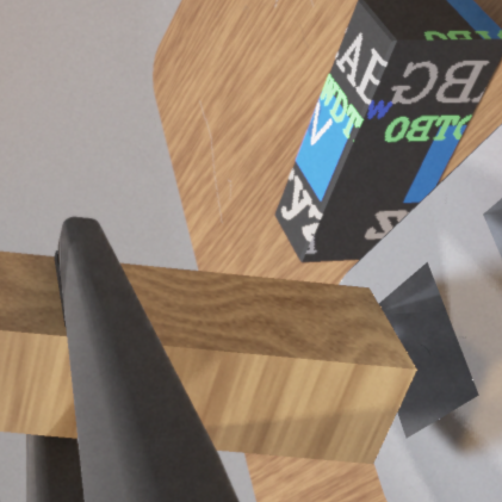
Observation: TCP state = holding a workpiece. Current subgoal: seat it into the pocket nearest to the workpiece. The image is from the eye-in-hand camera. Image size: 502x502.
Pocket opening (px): (416, 352)
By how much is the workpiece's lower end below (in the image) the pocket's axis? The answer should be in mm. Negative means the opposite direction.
2.7
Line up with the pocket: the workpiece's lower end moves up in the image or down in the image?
Up
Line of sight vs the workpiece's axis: 63°
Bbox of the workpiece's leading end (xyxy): [334, 287, 418, 464]
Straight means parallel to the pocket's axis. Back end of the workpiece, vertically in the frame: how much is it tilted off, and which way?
9°, up
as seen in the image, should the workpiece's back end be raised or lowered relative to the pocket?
it should be lowered.
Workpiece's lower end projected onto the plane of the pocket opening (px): (401, 372)
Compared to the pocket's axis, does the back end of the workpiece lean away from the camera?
Yes
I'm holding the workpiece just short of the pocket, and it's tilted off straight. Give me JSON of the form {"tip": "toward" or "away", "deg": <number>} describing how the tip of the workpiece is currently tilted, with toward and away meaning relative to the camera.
{"tip": "toward", "deg": 4}
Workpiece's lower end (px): (372, 374)
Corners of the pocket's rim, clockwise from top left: (364, 315), (427, 261), (479, 395), (406, 438)
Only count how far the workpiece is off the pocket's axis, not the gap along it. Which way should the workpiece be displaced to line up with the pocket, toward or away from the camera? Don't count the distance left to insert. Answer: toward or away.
toward
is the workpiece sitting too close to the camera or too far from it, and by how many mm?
too far from the camera, 4.5 mm
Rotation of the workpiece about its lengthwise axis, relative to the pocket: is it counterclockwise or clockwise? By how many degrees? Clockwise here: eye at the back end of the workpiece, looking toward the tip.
Counterclockwise, 28°
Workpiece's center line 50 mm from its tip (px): (39, 342)
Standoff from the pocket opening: 4.7 mm
